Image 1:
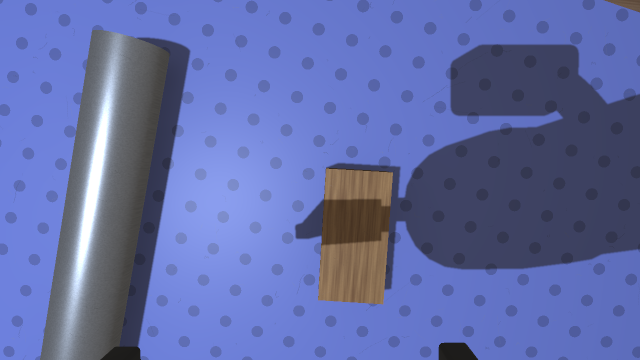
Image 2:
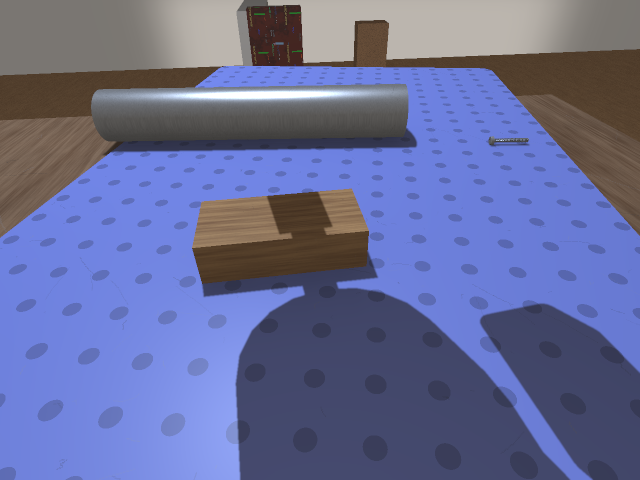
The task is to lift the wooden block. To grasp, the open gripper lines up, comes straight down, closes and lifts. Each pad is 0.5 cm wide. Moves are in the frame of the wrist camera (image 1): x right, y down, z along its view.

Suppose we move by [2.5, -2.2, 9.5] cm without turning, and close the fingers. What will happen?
It's held firmly, and lifts cleanly.
